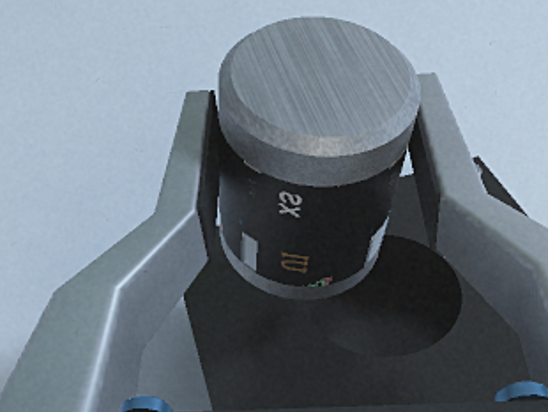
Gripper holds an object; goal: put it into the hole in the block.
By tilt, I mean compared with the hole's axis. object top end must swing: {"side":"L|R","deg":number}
{"side":"L","deg":7.9}

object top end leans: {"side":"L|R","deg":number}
{"side":"R","deg":7.9}

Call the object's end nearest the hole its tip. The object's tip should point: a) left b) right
b

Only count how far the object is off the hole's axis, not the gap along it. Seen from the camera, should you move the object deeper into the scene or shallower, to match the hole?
Shallower

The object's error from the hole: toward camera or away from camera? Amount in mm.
Away from camera, 1.2 mm.

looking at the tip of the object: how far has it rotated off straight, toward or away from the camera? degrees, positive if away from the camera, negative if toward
+7.7°

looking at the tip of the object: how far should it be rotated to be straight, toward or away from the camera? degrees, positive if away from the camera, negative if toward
-7.7°

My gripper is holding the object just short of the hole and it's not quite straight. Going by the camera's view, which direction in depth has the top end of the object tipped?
Toward the camera

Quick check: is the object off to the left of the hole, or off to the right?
It's off to the left.

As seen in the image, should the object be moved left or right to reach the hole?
Right

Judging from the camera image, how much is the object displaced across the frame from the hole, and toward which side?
16.4 mm toward the left
